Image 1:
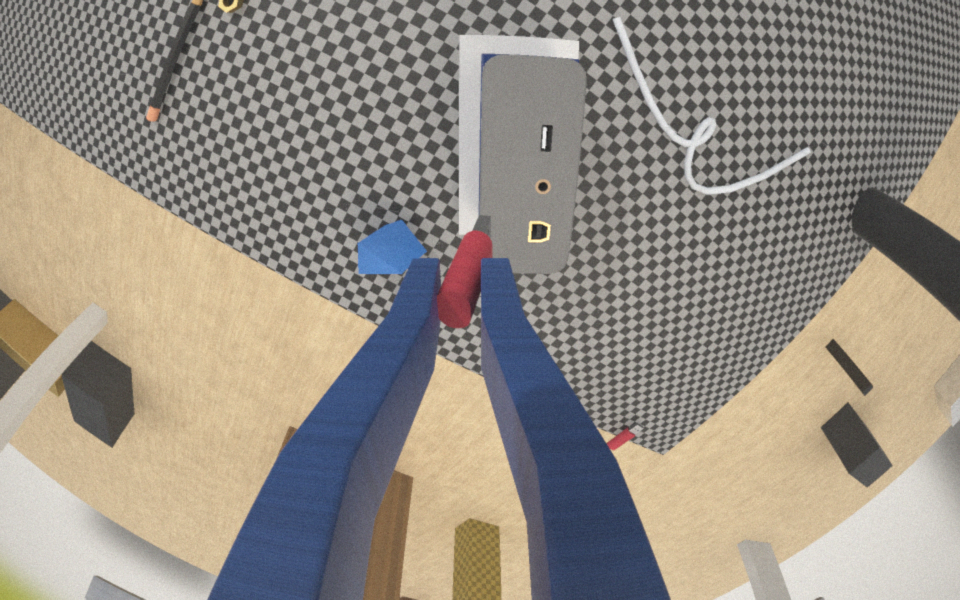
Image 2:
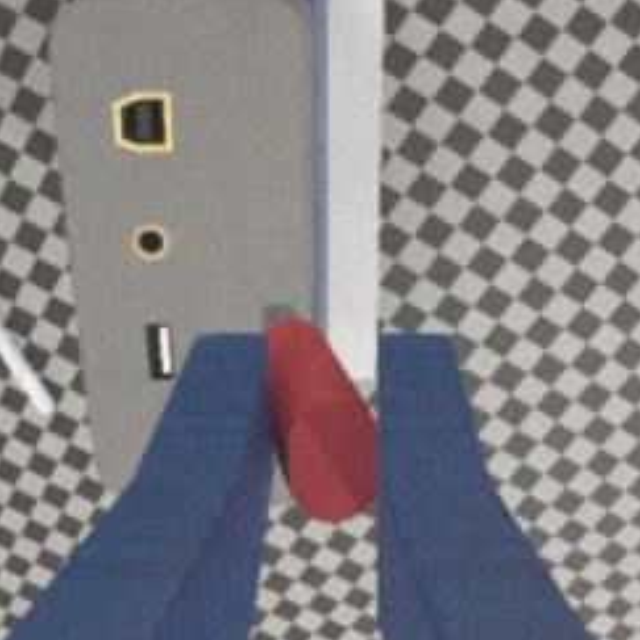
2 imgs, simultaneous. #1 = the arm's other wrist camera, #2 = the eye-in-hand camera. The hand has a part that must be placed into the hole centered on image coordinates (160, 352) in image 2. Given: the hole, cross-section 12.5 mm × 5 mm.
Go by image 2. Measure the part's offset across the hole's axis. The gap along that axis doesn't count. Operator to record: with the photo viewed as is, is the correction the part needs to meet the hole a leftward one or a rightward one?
Leftward
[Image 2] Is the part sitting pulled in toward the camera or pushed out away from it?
Pulled in toward the camera, 32.8 mm.
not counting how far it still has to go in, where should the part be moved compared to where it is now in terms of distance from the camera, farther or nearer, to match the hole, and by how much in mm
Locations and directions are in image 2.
farther, 32.8 mm
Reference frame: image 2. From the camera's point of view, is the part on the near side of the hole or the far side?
The near side.
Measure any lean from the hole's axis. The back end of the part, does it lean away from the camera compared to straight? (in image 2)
No
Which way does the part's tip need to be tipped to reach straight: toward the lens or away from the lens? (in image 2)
Toward the lens, by 13°.
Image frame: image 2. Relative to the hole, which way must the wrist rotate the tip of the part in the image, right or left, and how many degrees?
Right, 9 degrees
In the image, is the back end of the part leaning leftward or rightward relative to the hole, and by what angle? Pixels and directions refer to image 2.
Rightward, 9°
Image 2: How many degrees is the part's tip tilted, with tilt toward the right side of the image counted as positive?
-9°
